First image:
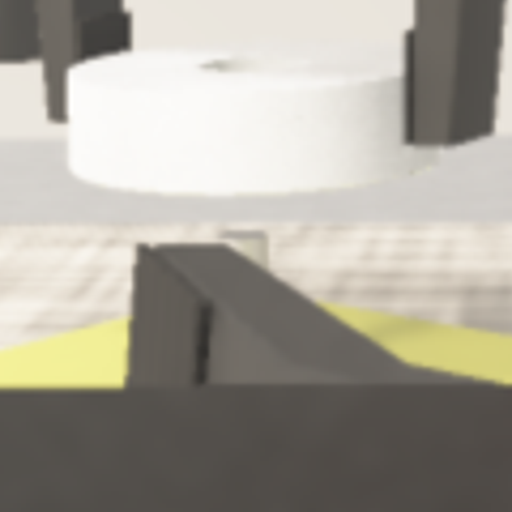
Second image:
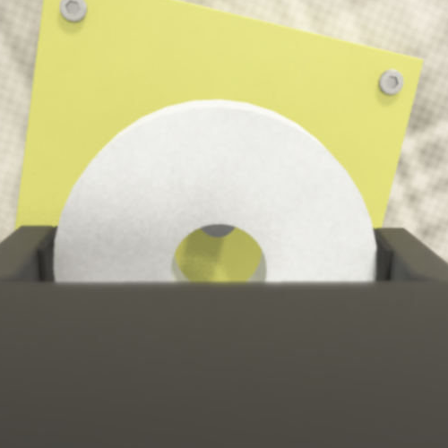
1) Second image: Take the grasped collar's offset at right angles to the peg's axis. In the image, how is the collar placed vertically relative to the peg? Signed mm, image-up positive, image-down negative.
-3.3 mm
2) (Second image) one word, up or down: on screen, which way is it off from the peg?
down
